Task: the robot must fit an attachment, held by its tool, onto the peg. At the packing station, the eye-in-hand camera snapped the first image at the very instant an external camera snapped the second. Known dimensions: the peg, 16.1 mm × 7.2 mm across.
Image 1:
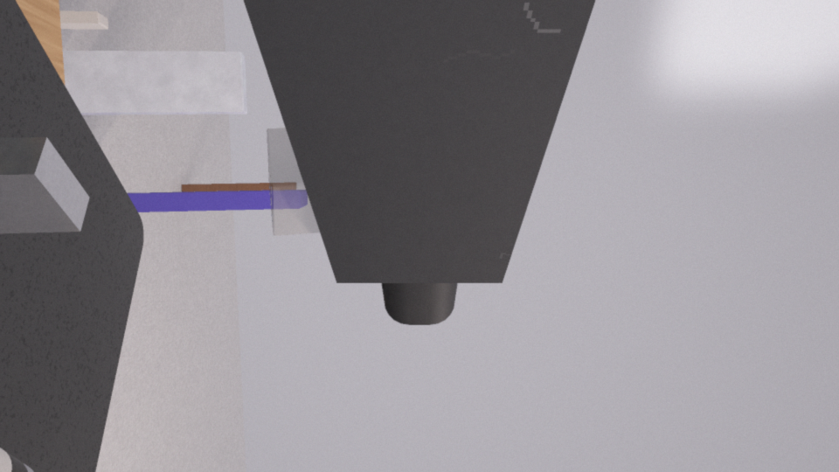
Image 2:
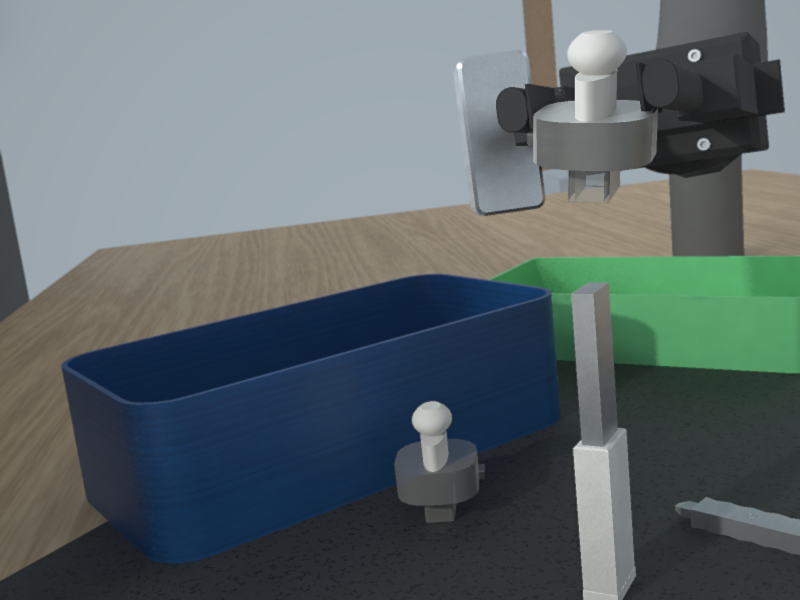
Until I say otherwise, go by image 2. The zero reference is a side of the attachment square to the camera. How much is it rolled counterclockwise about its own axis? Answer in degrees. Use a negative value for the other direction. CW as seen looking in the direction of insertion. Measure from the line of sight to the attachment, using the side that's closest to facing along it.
-10

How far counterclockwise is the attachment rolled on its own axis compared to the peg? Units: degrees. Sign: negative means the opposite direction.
+7

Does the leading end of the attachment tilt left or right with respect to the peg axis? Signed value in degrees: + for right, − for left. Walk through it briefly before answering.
Leading end at (594, 194)
30 mm back along its center line: (596, 93)
If it were straight, that would be at (588, 93)
The difference has a component of 8.0 px right
At about 3.49 px/mm, that's 8.0 / 3.49 = 2.3 mm
Its tail end leans asin(2.3 / 30) = 4° that way, so its leading end points left
=> -4

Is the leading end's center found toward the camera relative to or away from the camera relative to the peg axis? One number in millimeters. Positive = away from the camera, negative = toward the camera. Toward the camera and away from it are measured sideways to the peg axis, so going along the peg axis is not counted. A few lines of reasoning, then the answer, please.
Image 2: leading end at (594, 194), peg at (590, 288)
Image 1: leading end at (270, 185), peg at (64, 186)
Let g be the gap along the axis, d the offset away from image 2's camera, and s the offset to the right in image 2
s ≈ 3.2 mm
In image 2 it looks 28.3 mm out along the axis: 0.98 g + 0.21 d = 28.3
In image 1 it looks 33.1 mm out along the axis: 0.9 g - 0.41 d + 0.14 s = 33.1
Solving: g = 31.2 mm, d = -11.1 mm
=> -11.1

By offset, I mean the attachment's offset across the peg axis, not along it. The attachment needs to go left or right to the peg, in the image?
Left

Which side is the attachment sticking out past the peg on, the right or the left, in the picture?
right

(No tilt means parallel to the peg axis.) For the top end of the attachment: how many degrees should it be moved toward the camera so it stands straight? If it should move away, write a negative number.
-8°

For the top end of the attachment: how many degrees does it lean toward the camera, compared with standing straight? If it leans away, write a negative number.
+8°

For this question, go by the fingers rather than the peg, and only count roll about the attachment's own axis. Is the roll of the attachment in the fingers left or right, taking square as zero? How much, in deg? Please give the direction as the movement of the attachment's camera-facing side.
2° right
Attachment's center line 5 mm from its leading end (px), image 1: (296, 184)
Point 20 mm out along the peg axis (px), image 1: (191, 184)
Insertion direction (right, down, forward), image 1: [-0.99, 0.03, -0.11]
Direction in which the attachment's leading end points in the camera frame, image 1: [-0.96, 0.07, -0.26]
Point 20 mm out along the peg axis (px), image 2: (586, 226)
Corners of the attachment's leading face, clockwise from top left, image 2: (581, 184), (620, 186), (608, 204), (567, 202)
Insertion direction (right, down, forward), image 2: [0.11, 0.97, 0.21]
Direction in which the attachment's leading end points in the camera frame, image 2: [0.06, 0.93, 0.36]
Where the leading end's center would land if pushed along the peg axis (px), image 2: (601, 294)
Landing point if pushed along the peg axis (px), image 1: (95, 188)

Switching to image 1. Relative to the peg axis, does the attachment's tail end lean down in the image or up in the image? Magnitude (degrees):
2° up

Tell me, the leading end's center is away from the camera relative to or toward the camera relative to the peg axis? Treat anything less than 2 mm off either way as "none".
Away

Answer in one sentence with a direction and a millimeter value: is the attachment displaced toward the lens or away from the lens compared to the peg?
It is displaced 11.3 mm away from the lens.
